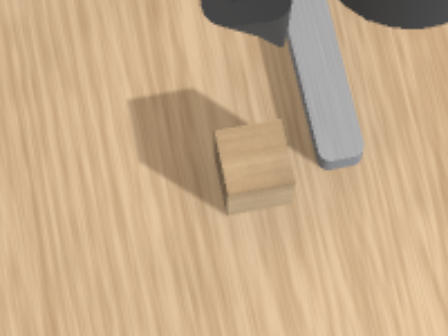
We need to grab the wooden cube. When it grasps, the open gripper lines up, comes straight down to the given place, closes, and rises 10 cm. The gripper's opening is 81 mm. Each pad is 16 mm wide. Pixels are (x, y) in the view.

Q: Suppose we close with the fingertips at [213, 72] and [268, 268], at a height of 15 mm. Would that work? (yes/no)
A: yes
